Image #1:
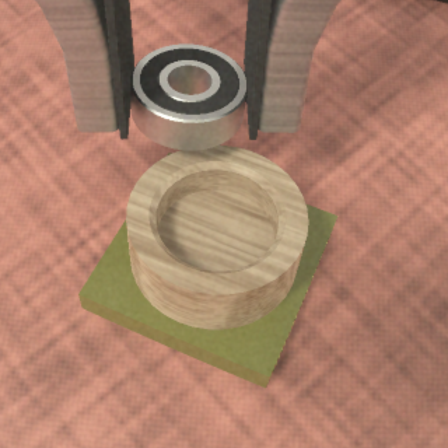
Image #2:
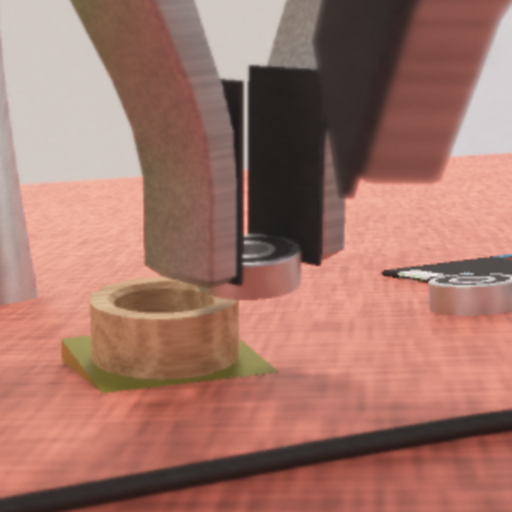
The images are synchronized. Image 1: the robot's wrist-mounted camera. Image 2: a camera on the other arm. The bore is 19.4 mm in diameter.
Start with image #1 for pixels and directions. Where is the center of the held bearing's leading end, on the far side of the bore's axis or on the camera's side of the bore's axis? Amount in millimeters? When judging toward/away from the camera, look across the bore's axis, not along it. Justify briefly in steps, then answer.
Image #1: leading end at (187, 108), bore at (217, 214)
Image #2: leading end at (248, 283), bore at (163, 296)
Let g be the gap along the axis, d the offset away from image #1's camera, and s the offset to the right in image #1
s ≈ -5.7 mm
In image #1 it looks 17.0 mm out along the axis: 0.58 g + 0.81 d + 0.04 s = 17.0
In image #2 it looks 2.1 mm out along the axis: 0.96 g - 0.22 d - 0.18 s = 2.1
Solving: g = 5.1 mm, d = 17.6 mm
So: 17.6 mm to the far side

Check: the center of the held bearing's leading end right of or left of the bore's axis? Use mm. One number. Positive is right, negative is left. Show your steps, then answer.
Leading end at (187, 108), bore at (217, 214)
Gap along the axis ≈ 5.1 mm
Pushed straight in, it lands at (186, 129)
Its miss has a component of 35.0 px left
Scale that way ≈ 6.11 px/mm
Offset = 35.0 / 6.11 = 5.7 mm
So: -5.7
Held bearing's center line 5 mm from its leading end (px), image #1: (189, 86)
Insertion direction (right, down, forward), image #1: [-0.02, 0.58, 0.81]
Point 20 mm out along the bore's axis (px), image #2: (161, 194)
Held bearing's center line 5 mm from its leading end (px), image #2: (248, 257)
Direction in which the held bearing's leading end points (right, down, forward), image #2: [0.07, 0.93, 0.36]
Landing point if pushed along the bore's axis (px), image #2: (248, 310)
